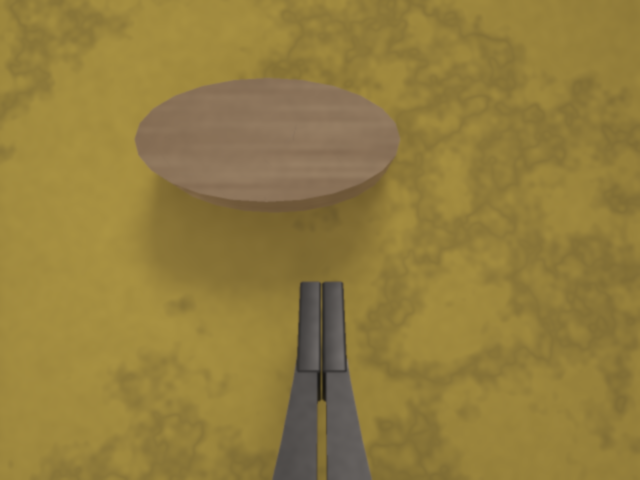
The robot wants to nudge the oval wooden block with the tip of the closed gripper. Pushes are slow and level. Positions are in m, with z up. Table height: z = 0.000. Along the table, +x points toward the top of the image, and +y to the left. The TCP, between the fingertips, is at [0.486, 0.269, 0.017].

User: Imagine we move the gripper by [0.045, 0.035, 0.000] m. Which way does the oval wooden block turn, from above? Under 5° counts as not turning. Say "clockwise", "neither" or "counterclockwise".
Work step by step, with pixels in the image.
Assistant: The push goes from [321, 299] to [221, 169].
In the image, it goes mostly up.
The center of mass is at [271, 149]. Projected to the push's height, it's at [269, 145].
The push's line passes left of the center of mass.
Pushing up, left of the center of mass, turns it clockwise.
Answer: clockwise

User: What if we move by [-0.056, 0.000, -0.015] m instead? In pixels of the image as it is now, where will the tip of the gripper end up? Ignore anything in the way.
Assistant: [321, 452]

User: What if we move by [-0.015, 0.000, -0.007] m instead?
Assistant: [321, 342]

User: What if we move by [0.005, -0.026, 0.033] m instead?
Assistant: [420, 284]
